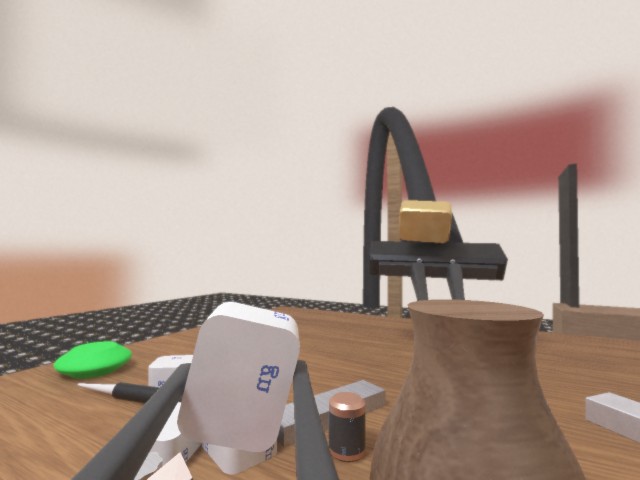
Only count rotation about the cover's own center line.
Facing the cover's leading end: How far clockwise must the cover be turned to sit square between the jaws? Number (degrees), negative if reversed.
14
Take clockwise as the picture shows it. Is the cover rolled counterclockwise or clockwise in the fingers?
Clockwise
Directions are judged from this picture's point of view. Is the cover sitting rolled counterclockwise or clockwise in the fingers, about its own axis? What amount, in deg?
Clockwise, 14°
